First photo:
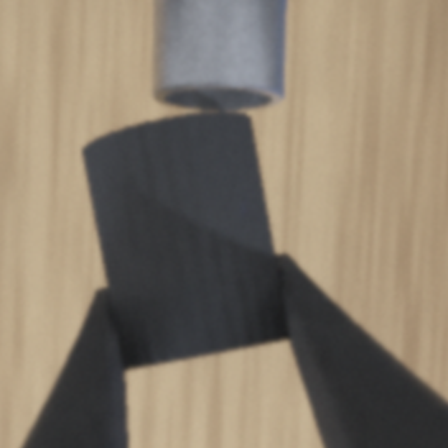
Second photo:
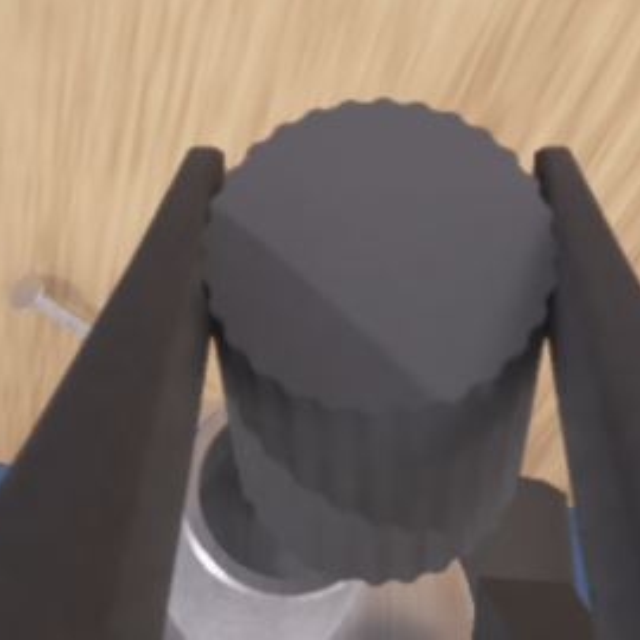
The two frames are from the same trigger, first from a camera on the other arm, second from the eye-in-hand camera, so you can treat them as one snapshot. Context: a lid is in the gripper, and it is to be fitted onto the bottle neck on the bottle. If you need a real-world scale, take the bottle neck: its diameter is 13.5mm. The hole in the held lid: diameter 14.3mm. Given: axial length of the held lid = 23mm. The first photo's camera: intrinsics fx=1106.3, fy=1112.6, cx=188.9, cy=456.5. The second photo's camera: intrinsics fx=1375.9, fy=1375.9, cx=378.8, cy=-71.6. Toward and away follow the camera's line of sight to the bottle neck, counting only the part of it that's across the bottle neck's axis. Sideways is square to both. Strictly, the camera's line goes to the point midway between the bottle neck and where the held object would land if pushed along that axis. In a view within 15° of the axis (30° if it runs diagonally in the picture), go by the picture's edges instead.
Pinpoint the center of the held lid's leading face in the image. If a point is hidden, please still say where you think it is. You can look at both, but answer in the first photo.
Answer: (166, 136)
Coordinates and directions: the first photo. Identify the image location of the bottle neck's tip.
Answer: (218, 99)
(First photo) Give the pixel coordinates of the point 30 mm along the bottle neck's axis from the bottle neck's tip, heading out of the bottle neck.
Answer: (213, 397)
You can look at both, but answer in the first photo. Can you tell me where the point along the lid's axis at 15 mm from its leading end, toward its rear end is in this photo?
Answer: (193, 280)
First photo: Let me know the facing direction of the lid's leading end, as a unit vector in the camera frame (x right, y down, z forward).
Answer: [-0.18, -0.98, -0.08]
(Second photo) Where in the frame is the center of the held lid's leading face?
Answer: (379, 434)
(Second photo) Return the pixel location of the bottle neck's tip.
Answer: (286, 487)
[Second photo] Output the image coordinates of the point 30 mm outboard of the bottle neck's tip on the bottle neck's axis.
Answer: (382, 221)
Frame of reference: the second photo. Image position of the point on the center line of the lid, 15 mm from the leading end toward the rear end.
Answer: (379, 318)
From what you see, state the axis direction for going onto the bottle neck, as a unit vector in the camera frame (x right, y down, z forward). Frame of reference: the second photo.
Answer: [-0.20, 0.70, 0.69]
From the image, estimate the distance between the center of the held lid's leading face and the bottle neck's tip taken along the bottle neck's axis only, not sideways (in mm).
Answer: 3.2
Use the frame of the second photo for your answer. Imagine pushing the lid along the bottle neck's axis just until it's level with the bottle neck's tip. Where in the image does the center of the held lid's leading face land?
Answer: (369, 457)
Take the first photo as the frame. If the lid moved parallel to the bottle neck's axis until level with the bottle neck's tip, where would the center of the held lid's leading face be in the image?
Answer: (167, 103)
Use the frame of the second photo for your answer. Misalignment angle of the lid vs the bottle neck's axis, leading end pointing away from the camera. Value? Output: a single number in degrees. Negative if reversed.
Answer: 6
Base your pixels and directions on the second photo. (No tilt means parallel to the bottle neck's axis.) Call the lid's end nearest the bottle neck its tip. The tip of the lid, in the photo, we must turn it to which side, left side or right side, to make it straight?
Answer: left
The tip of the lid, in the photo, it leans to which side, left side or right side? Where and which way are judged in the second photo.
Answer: right
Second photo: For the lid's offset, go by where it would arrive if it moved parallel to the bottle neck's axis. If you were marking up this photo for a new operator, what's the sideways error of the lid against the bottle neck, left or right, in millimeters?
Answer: Right, 4.1 mm
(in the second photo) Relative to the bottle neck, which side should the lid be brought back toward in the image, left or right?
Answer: Left
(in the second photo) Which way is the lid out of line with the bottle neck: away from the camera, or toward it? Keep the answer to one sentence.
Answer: It is out of line away from the camera.
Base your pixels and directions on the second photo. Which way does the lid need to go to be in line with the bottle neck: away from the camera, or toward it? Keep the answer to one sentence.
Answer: It needs to go toward the camera.
